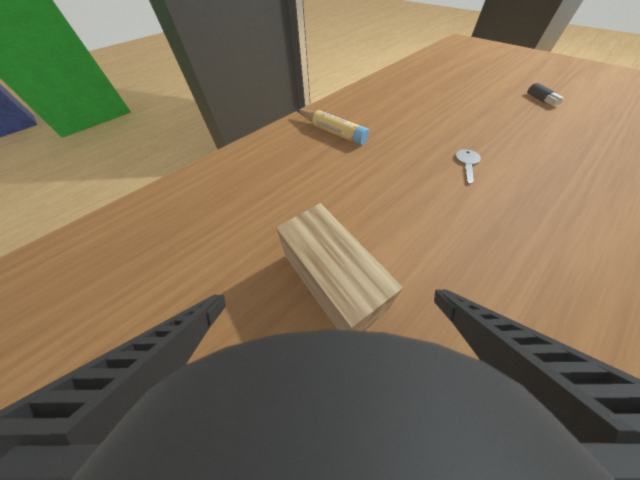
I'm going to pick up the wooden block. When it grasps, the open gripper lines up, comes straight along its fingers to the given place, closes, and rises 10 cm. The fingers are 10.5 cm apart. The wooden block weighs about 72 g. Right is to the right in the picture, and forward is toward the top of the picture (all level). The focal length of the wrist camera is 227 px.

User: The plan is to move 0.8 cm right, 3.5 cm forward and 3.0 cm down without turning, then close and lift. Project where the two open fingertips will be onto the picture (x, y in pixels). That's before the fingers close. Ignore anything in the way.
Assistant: (264, 267) and (415, 263)

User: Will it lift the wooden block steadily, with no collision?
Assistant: Yes.
